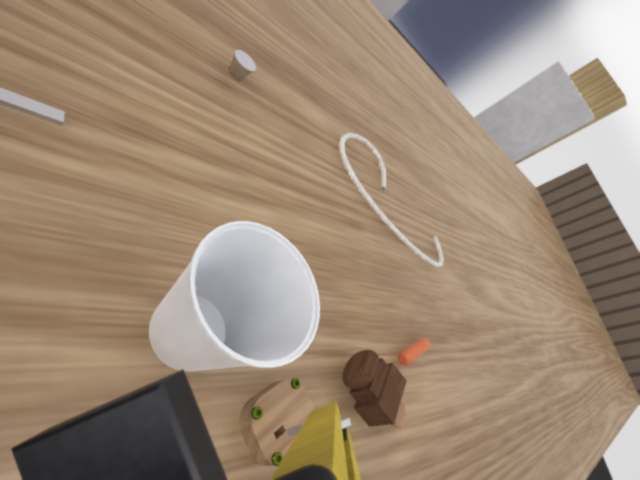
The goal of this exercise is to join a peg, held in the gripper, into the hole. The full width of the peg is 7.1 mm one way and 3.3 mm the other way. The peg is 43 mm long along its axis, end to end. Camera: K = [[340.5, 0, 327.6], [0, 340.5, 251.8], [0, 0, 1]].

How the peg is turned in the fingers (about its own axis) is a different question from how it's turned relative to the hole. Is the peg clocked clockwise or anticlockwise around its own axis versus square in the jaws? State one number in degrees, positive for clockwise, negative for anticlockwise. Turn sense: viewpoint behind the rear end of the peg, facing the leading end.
17

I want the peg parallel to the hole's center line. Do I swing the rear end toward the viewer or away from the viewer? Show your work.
If it were straight, the peg would be seen about 39° from end-on
It's seen about 31° from end-on
Its rear end leans 39 - 31 = 8° toward the viewer, so its leading end points away from the viewer
So: Away

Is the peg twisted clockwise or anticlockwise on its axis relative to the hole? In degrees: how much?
Clockwise, 18°
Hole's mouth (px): (280, 431)
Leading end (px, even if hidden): (292, 430)
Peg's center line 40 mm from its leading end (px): (341, 424)
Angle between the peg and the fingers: 47°
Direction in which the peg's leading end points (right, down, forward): [-0.59, 0.42, 0.68]
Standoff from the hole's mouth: 10.9 mm
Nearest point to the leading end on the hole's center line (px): (292, 430)
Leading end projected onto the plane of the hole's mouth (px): (280, 431)
